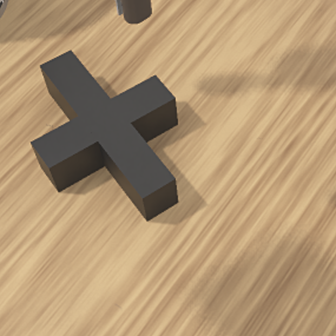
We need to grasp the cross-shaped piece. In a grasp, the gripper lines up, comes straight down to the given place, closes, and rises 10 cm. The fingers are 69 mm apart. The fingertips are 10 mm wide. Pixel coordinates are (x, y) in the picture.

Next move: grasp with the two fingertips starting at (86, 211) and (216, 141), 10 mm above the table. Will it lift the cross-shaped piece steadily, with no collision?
Yes
